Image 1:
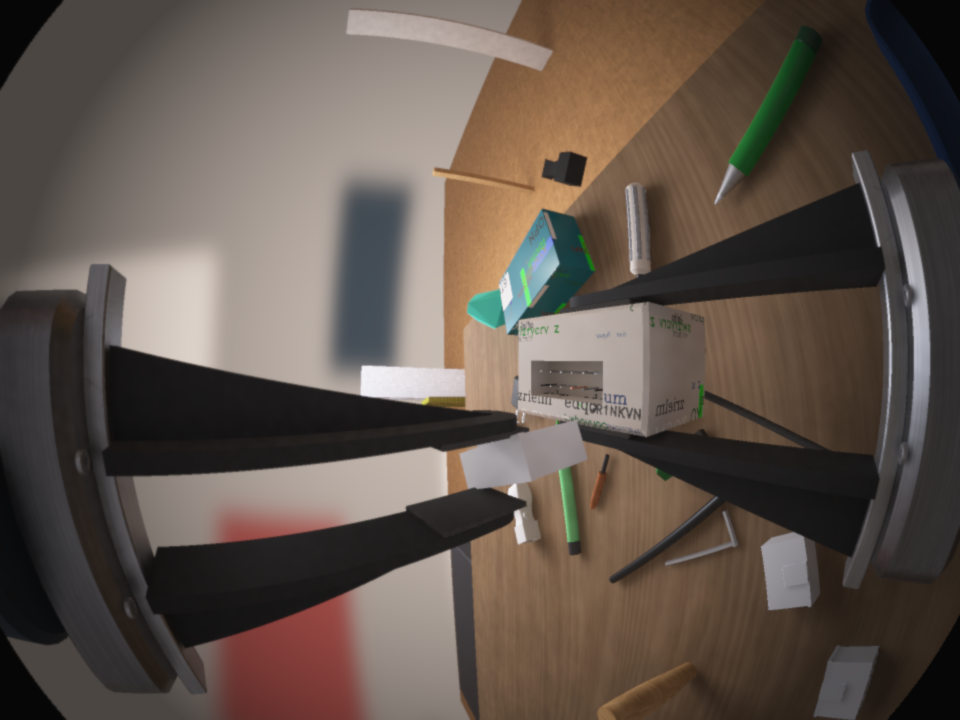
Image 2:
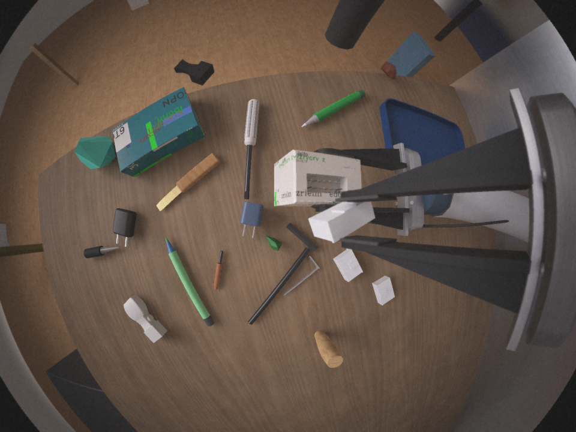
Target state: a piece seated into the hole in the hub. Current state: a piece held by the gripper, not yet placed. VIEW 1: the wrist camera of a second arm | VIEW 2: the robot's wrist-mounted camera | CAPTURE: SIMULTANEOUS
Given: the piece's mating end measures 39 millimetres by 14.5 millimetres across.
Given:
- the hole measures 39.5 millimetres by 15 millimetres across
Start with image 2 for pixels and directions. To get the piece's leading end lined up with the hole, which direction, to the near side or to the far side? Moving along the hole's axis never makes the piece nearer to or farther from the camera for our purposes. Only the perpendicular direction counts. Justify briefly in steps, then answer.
Image 2: leading end at (331,217), hole at (328,184)
Image 1: leading end at (547,449), hole at (563,380)
Let g be the gap along the axis, d the offset away from image 2's camera, and s the offset downward in image 2
s ≈ 26.6 mm
In image 2 it looks -3.9 mm out along the axis: 0.55 g + 0.83 d - 0.12 s = -3.9
In image 1 it looks 7.2 mm out along the axis: 0.71 g - 0.71 d - 0.02 s = 7.2
Solving: g = 6.0 mm, d = -4.9 mm
Answer: far side

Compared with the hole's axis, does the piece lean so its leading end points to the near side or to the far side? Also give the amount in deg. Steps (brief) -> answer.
If it were straight, the piece would be seen about 33° from end-on
It's seen about 35° from end-on
Its tail end leans 35 - 33 = 2° to the far side, so its leading end points to the near side
Answer: 2 degrees to the near side

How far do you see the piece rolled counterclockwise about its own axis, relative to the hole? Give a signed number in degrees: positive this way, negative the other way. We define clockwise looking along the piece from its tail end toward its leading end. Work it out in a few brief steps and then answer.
Across its leading end, its midline runs from (328,208) to (333,225)
Matched to the hole, that would run from (331,207) to (330,226)
So it's rolled about 22° counterclockwise
Answer: 22

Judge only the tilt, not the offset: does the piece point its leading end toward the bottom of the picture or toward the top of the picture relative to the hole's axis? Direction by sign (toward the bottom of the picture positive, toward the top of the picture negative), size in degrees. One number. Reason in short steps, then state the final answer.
Leading end at (331,217)
20 mm back along its center line: (347,218)
If it were straight, that would be at (346,217)
The difference has a component of 1.6 px toward the bottom of the picture
At about 1.42 px/mm, that's 1.6 / 1.42 = 1.1 mm
Its tail end leans asin(1.1 / 20) = 3° that way, so its leading end points toward the top of the picture
Answer: -3

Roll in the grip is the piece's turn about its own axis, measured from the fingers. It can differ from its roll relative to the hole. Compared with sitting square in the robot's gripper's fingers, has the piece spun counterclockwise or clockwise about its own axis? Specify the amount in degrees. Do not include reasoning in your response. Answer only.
22 degrees counterclockwise

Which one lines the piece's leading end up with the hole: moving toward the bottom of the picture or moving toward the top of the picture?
up

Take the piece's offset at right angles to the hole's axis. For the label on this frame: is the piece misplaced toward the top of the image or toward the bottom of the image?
Bottom
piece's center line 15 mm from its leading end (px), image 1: (517,458)
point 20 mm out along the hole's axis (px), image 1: (523,382)
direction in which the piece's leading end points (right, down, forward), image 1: [0.84, -0.05, 0.53]
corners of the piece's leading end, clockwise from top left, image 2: (308,218), (346,199), (351,215), (314,236)
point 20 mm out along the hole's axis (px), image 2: (342,180)
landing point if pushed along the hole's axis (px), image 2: (327,217)
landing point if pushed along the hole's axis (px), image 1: (558,447)
